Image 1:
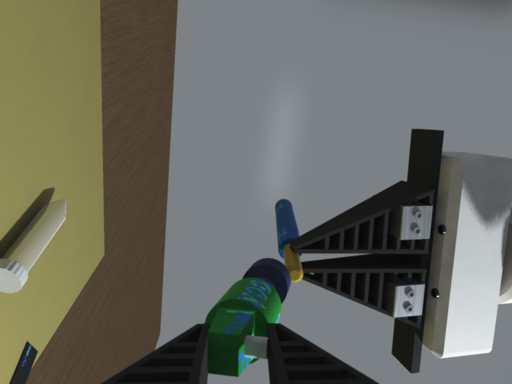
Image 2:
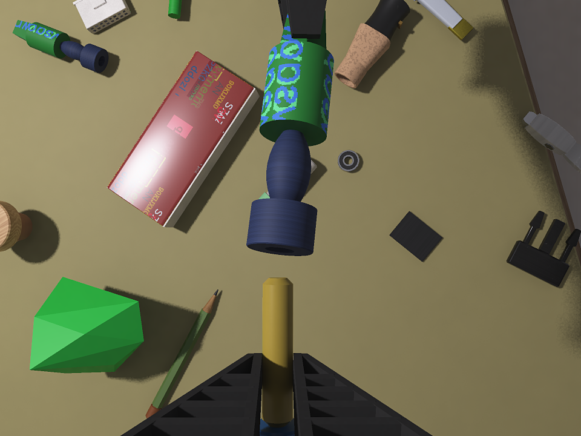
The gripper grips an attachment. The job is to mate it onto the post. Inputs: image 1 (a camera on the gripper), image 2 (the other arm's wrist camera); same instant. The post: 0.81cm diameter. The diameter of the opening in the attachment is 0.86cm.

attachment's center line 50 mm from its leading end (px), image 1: (244, 319)
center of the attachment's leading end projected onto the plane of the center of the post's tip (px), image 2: (279, 275)
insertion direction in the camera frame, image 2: [0.00, 1.00, -0.06]
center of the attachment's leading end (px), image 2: (279, 250)
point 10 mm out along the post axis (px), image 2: (278, 239)
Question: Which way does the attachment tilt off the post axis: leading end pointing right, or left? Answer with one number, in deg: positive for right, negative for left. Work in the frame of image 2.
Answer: -6.3
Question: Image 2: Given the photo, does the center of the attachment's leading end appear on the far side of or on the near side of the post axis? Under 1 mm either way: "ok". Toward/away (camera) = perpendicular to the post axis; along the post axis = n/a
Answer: far side
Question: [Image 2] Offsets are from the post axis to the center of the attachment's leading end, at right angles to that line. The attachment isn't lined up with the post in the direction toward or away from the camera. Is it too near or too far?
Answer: Too far
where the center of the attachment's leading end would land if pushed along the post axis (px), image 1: (268, 273)
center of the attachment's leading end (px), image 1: (268, 279)
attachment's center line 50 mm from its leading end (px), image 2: (297, 91)
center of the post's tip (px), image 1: (294, 275)
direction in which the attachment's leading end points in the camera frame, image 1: [0.19, -0.06, 0.98]
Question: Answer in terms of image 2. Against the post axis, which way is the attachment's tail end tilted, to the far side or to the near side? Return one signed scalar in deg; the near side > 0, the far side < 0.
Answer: -9.5
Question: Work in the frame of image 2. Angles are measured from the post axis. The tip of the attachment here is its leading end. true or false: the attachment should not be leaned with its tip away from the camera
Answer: false
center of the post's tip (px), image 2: (277, 277)
